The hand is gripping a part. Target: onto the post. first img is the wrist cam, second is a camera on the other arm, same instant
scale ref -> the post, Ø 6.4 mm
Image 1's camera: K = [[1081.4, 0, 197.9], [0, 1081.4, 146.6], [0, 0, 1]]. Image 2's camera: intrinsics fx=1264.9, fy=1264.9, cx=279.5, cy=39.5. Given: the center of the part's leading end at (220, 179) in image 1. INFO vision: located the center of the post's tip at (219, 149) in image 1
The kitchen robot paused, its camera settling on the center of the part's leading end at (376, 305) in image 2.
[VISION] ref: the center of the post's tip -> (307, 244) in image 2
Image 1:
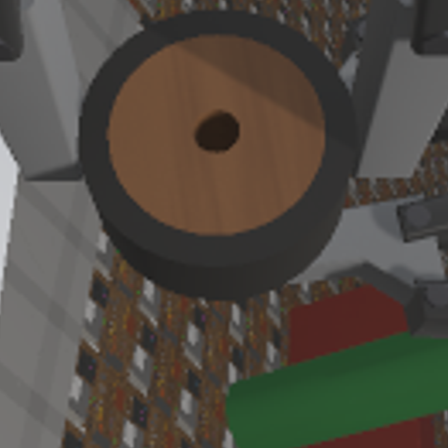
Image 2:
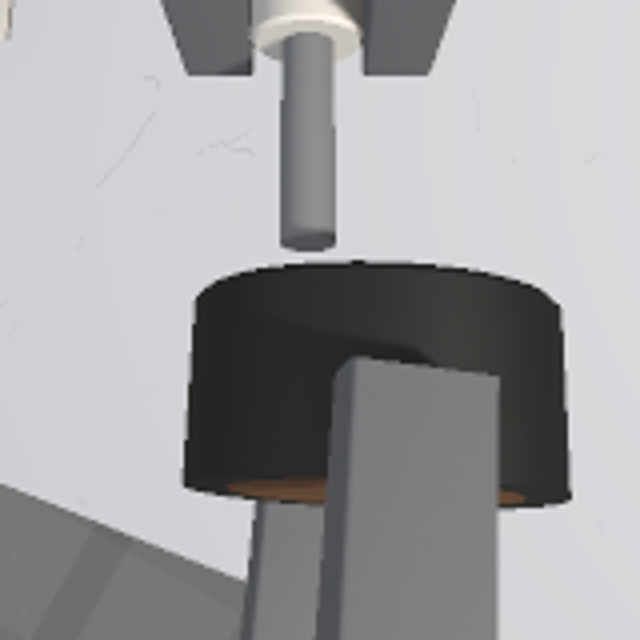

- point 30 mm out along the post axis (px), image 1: (219, 75)
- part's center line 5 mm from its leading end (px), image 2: (375, 350)
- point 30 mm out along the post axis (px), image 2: (308, 527)
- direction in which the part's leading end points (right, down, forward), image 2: [0.04, -0.91, 0.41]
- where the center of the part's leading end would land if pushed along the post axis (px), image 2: (374, 247)
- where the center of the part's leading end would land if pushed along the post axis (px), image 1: (220, 192)
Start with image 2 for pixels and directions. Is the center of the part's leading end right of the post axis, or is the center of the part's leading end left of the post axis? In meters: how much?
right, 0.0076 m
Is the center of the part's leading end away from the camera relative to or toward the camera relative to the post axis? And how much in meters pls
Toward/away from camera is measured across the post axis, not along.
away, 0.0015 m
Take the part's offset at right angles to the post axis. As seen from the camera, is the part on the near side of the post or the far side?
far
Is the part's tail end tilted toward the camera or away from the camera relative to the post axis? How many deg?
away, 1°
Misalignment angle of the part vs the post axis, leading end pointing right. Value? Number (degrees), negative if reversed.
2
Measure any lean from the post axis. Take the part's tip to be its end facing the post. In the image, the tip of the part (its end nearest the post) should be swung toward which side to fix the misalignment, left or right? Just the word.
left
